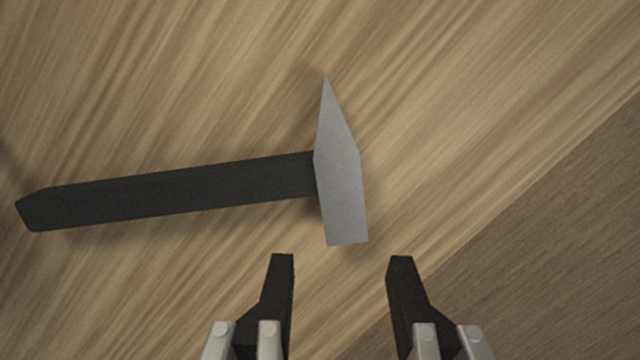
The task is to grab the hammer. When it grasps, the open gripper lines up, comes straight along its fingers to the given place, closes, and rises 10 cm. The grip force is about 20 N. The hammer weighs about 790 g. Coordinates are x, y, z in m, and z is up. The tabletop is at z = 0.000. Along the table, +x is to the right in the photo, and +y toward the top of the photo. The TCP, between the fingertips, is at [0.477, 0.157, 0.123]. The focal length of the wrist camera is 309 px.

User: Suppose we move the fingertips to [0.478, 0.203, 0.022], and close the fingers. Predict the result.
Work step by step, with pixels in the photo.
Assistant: Open fingertips: [305, 113] and [363, 114]
Their height above the table: 0.022 m
Way in: clear.
The fingers overlap it by 0.012 m from their tips.
Width at the pads: 0.022 m
Once gripped, the pads press on it about 15° from head-on.
Weight: about 790 g
Center of mass: [319, 177]
That's more twist than the pads can resist.
Answer: It swings in the fingers, since they grip too far from its center of mass.

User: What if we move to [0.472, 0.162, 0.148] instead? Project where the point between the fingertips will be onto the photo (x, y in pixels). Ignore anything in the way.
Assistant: [329, 301]

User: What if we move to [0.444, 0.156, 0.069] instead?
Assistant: [275, 210]
